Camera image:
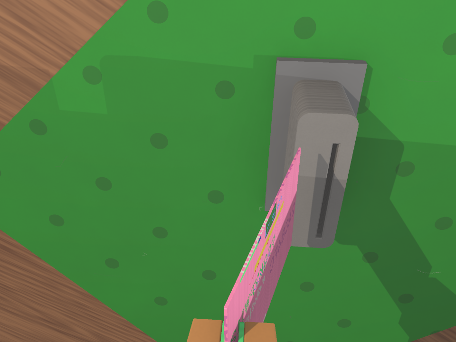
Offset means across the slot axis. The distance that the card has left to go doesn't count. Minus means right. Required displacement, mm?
-14.7 mm

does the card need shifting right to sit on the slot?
yes

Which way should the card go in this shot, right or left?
It should go right.

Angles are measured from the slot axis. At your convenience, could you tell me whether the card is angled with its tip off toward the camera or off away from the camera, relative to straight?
Away

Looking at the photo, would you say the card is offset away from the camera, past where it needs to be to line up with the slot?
No

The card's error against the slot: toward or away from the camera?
Toward

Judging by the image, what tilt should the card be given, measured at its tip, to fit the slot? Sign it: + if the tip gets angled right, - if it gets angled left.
-15.9°

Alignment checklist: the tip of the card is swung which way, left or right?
right
